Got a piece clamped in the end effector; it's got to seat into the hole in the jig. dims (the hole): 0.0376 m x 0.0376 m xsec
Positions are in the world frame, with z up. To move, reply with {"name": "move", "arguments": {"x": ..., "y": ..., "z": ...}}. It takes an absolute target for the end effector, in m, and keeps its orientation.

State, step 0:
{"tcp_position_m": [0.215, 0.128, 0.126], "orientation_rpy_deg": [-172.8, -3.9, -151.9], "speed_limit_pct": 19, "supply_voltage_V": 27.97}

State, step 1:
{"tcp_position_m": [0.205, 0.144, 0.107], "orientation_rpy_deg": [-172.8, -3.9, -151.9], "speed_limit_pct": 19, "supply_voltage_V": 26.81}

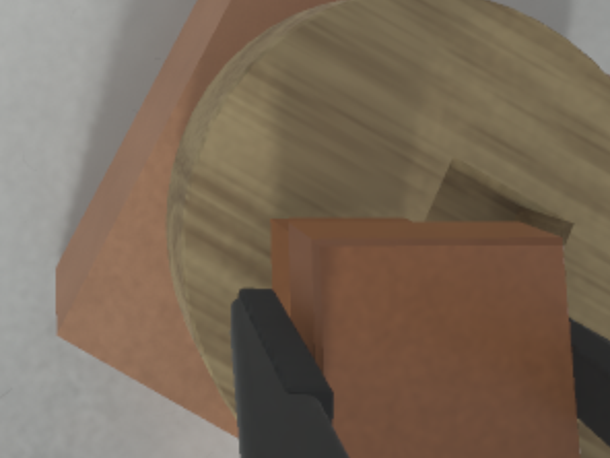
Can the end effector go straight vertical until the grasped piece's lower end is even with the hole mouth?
{"name": "move", "arguments": {"x": 0.205, "y": 0.144, "z": 0.093}}
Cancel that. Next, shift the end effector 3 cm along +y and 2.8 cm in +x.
{"name": "move", "arguments": {"x": 0.233, "y": 0.174, "z": 0.107}}
